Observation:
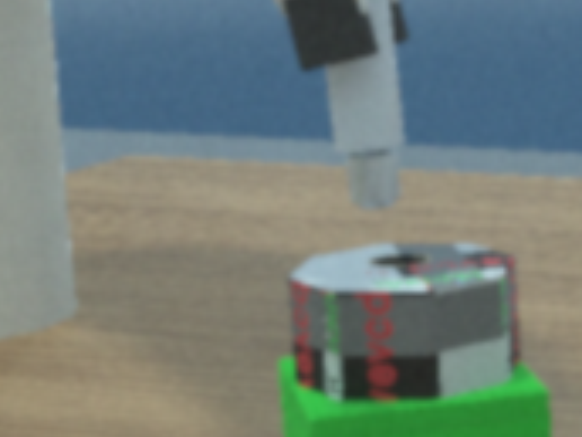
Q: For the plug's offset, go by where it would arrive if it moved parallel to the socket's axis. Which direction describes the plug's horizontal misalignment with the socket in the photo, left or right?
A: Left

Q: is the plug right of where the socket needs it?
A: no

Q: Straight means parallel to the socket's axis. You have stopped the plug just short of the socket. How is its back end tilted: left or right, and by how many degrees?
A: Left, 3°

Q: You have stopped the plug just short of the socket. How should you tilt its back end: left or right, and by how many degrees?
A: Right, 3°
